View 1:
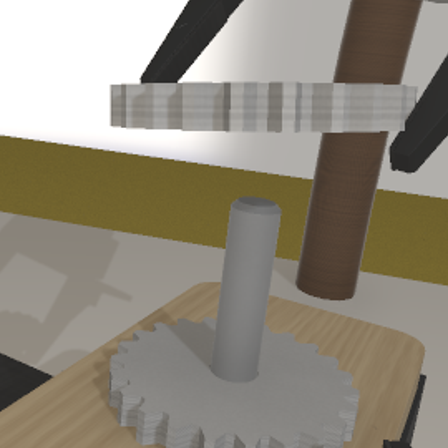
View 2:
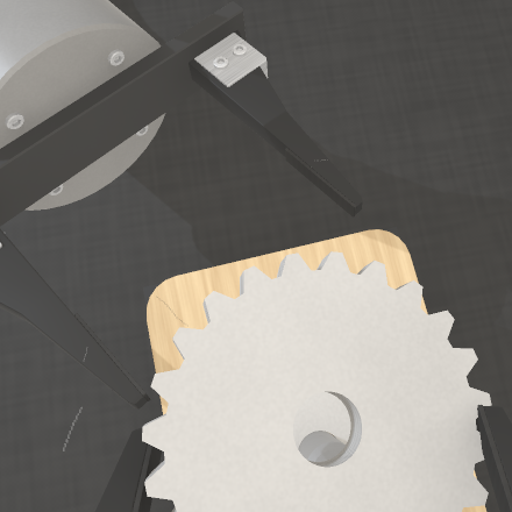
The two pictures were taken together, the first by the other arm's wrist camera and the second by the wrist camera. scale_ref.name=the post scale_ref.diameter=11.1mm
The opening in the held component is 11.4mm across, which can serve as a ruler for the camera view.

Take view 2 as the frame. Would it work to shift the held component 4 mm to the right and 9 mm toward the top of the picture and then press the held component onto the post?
Not yet. That move goes the wrong way. Tilt the held component's back end 8° to the left, pivoting on its leading end. Move the held component 4 mm to the right and 9 mm toward the bottom of the picture. Then push it straight on.
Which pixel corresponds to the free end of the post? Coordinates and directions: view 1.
[257, 201]
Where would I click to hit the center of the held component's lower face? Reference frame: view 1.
[258, 126]
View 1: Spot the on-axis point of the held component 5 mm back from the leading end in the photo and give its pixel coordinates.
[258, 100]
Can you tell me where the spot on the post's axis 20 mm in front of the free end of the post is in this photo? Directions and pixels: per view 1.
[269, 109]
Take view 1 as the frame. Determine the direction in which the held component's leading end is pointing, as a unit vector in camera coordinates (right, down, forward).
[-0.01, 0.98, 0.17]
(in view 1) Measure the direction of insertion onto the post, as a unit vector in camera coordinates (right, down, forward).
[-0.10, 0.96, 0.27]
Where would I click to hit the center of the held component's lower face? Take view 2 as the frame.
[318, 426]
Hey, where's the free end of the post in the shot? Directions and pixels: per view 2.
[333, 473]
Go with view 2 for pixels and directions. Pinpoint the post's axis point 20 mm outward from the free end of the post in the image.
[343, 486]
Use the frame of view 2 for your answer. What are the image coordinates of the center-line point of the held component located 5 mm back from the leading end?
[324, 427]
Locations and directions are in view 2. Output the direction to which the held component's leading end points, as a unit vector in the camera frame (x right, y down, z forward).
[-0.21, 0.29, 0.93]
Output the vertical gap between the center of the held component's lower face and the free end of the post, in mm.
17 mm
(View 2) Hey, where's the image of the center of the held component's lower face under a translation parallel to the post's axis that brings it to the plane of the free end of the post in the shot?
[313, 422]
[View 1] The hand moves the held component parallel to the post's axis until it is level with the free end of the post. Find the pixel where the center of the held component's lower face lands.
[246, 211]
